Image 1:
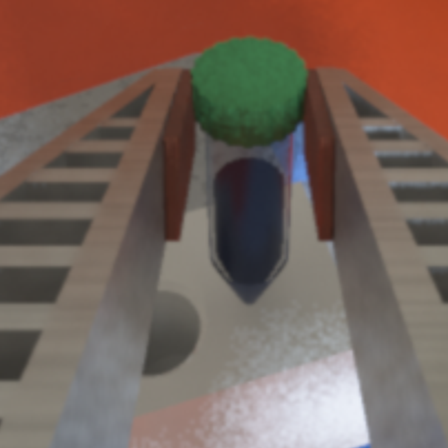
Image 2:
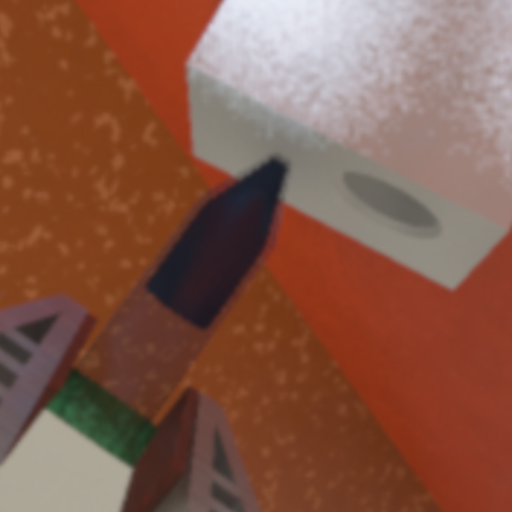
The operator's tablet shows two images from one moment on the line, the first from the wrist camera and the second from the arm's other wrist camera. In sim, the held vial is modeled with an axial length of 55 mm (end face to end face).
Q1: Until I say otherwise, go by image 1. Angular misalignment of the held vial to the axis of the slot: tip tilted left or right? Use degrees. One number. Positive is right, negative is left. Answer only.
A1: -6
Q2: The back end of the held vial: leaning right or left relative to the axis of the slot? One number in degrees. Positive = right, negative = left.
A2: 6
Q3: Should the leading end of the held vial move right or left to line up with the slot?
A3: left
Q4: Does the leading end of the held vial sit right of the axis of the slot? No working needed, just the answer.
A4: yes
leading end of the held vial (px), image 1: (249, 296)
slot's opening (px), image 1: (154, 327)
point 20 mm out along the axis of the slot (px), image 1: (135, 261)
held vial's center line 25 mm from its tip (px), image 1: (249, 205)
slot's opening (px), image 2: (386, 206)
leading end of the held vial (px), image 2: (282, 159)
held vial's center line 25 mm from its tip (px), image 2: (195, 280)
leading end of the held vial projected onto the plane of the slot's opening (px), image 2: (286, 153)
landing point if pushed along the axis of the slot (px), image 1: (249, 300)
